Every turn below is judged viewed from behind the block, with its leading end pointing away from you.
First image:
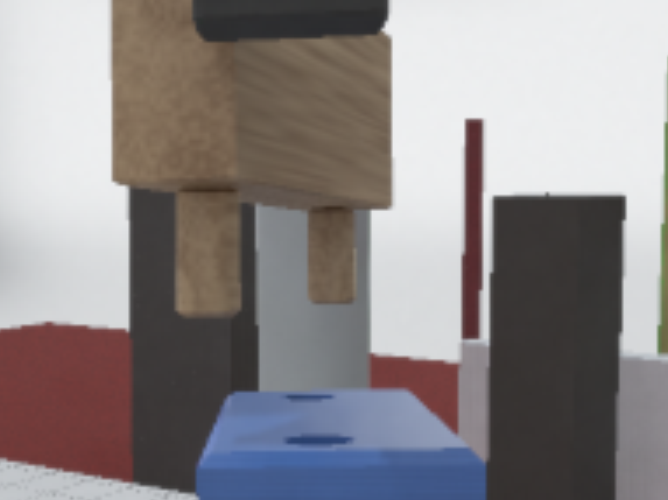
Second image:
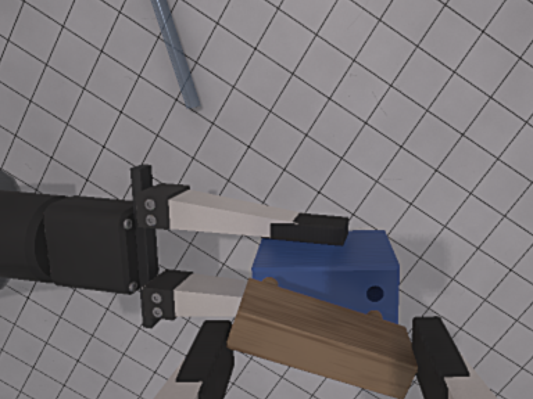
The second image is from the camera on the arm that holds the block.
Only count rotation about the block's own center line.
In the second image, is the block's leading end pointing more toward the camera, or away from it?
away
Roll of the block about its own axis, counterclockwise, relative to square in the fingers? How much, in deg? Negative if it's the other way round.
-20.1
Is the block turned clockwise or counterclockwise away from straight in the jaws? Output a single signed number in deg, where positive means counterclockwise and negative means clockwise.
-20.1
